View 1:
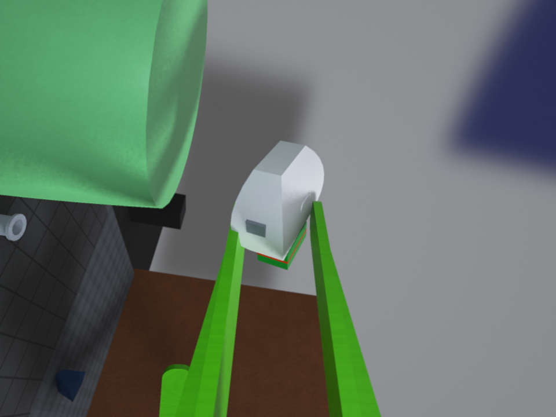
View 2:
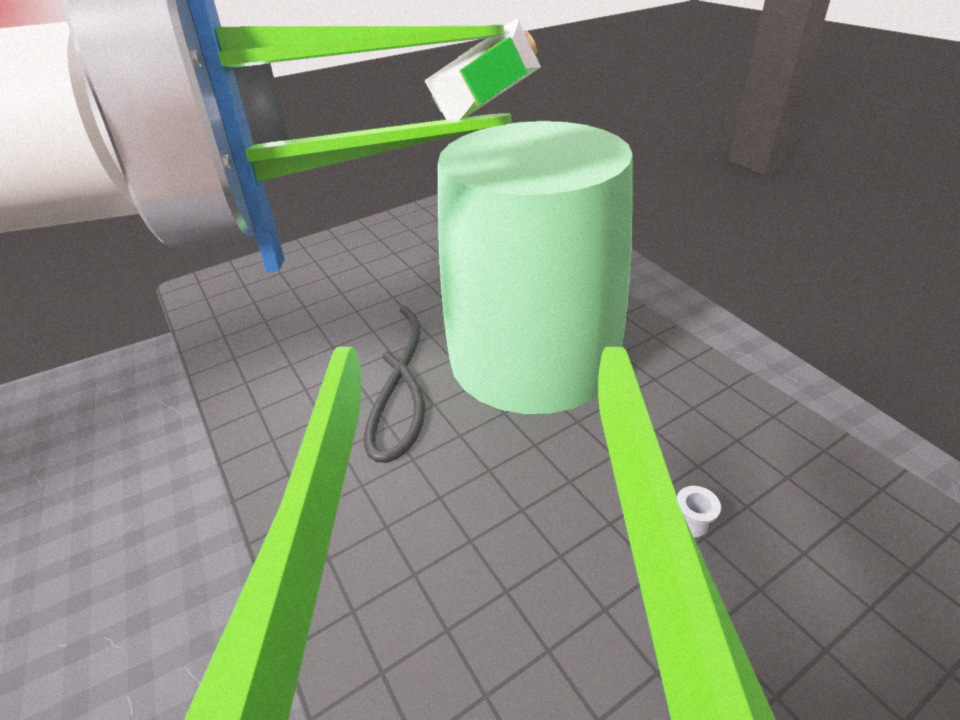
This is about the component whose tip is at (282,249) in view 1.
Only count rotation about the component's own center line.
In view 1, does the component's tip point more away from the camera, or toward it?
away
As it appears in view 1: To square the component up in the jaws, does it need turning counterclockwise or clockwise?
counterclockwise
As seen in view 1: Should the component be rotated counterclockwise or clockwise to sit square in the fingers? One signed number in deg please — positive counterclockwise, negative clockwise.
24
